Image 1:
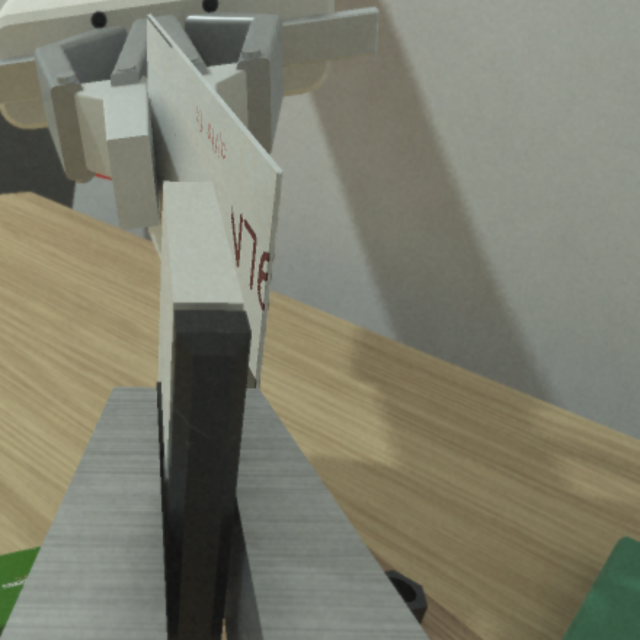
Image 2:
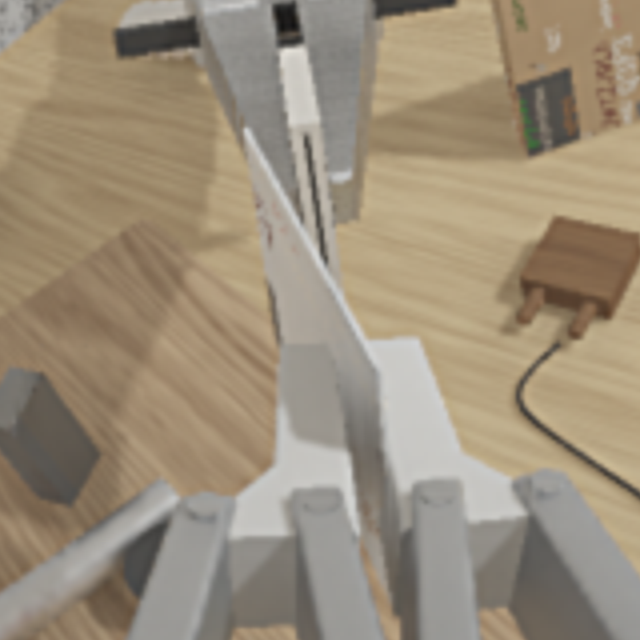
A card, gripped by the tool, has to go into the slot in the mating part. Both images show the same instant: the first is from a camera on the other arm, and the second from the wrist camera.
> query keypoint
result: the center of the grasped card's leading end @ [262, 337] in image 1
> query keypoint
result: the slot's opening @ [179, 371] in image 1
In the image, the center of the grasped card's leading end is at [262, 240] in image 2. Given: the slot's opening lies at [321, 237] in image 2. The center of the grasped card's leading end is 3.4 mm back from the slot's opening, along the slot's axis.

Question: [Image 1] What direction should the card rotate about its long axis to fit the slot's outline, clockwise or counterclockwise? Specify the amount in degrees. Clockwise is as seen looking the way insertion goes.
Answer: 2.0° counterclockwise
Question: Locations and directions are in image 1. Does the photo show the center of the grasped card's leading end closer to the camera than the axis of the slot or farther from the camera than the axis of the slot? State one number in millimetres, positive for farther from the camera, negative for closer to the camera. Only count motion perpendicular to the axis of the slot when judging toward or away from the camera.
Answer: -1.3
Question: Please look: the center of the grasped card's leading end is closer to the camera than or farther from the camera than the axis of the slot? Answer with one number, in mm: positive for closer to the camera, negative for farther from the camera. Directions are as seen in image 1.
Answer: 1.3
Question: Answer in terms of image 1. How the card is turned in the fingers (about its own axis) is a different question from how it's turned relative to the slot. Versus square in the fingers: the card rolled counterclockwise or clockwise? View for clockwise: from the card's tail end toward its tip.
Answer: Counterclockwise
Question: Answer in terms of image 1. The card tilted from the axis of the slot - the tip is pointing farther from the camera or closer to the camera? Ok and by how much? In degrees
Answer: 8.9° farther
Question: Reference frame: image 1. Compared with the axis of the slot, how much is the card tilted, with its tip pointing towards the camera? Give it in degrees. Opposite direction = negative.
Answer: -8.9
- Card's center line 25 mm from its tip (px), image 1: [218, 256]
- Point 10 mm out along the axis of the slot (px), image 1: [176, 339]
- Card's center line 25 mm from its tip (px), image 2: [290, 300]
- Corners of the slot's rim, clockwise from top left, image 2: [303, 139], [309, 138], [336, 323], [331, 323]
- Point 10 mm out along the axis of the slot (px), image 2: [325, 265]
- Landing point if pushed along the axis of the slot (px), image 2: [261, 231]
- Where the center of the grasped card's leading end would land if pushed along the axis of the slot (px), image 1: [266, 348]
